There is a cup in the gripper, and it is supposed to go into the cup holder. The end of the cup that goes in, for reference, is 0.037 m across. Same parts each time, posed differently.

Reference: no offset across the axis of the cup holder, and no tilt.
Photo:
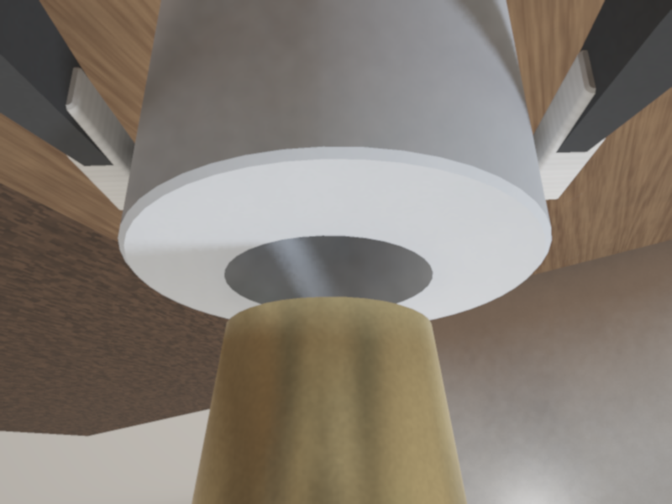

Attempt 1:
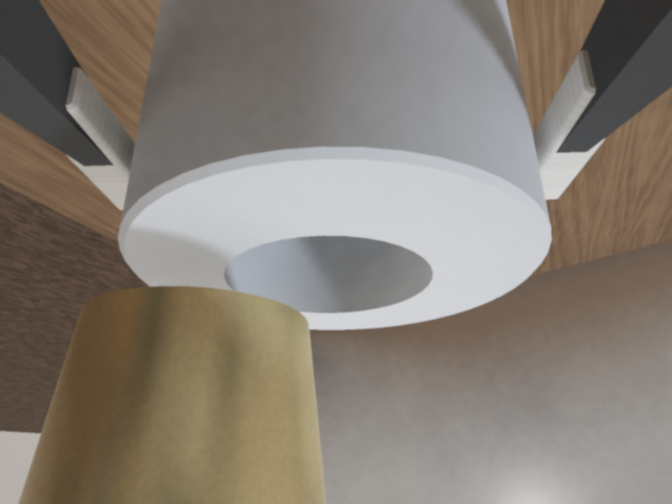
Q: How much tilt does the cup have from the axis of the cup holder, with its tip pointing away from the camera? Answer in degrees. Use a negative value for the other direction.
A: 0

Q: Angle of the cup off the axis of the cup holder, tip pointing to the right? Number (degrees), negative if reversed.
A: 0

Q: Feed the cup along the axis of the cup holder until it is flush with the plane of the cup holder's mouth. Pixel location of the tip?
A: (205, 267)

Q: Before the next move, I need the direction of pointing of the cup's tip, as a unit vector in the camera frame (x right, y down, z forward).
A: [-0.01, -0.91, 0.42]

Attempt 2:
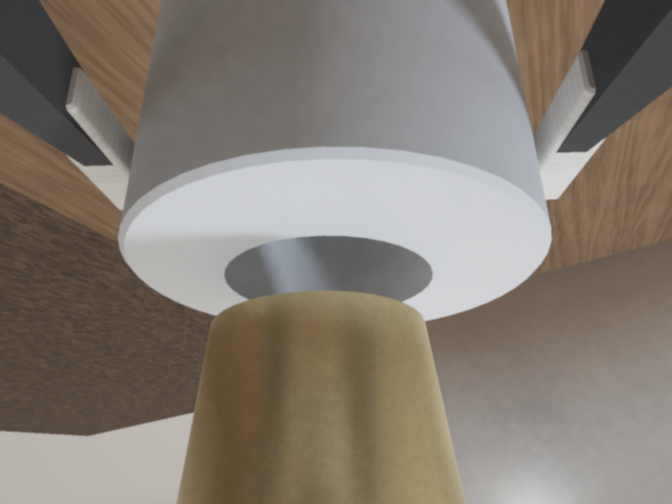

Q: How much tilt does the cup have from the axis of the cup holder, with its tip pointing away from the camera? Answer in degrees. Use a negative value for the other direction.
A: 2

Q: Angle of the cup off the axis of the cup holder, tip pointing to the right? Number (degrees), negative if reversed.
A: -1

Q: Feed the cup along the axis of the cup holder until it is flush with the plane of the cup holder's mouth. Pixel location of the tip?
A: (318, 273)

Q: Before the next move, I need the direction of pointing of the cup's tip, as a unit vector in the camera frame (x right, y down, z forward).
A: [-0.03, -0.90, 0.44]
